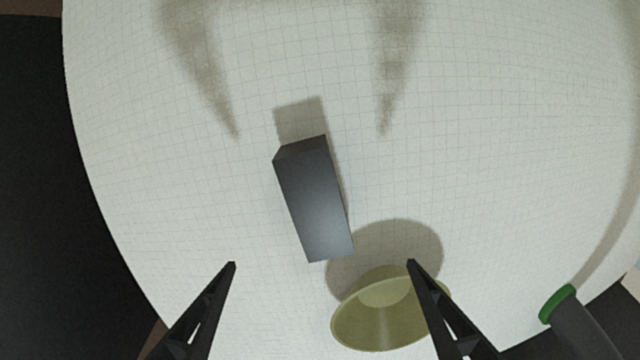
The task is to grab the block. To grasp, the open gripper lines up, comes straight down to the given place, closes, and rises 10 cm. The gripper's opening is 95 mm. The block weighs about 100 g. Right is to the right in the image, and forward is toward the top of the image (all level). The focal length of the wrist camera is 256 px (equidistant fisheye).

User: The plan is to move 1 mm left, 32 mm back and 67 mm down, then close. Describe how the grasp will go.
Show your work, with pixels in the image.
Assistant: Open fingertips: (262, 243) and (376, 242)
Their height above the table: 15 mm
Way in: clear.
The fingers overlap it by 25 mm from their tips.
They only catch its edge, so the first finger pushes it aside.
Answer: A finger catches its edge, and pushes it aside.

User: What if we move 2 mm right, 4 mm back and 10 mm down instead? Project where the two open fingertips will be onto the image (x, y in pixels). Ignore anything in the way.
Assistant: (244, 259) and (404, 256)

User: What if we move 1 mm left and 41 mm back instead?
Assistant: (245, 311) and (392, 309)

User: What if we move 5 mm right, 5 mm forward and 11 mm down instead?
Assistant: (247, 246) and (410, 243)

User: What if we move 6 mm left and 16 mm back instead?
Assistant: (231, 284) and (392, 283)

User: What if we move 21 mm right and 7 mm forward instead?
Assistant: (270, 257) and (442, 250)

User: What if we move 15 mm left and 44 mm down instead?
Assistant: (231, 224) and (367, 223)

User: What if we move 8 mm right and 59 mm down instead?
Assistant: (267, 214) and (394, 212)
